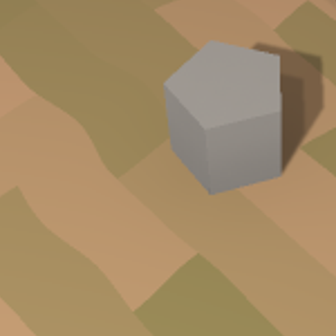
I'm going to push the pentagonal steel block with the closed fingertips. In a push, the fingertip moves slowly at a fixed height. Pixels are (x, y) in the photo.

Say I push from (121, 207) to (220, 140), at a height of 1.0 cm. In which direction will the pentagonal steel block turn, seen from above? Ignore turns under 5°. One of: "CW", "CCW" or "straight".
straight
